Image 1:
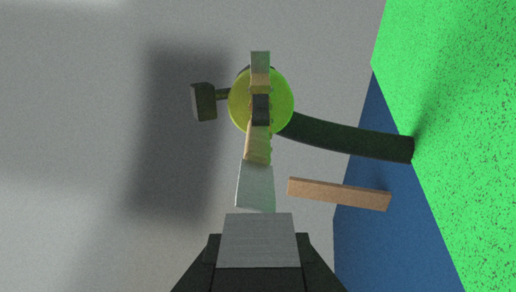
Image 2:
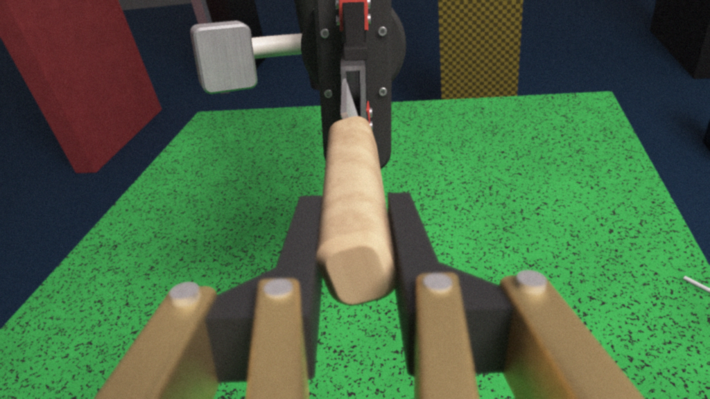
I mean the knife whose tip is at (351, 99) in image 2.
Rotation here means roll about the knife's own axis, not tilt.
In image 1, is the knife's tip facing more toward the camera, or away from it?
toward
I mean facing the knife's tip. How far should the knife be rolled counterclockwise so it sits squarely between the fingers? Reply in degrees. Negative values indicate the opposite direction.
16
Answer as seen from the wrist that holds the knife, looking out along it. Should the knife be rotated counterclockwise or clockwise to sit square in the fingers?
clockwise
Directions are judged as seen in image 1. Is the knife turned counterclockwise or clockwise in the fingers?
clockwise
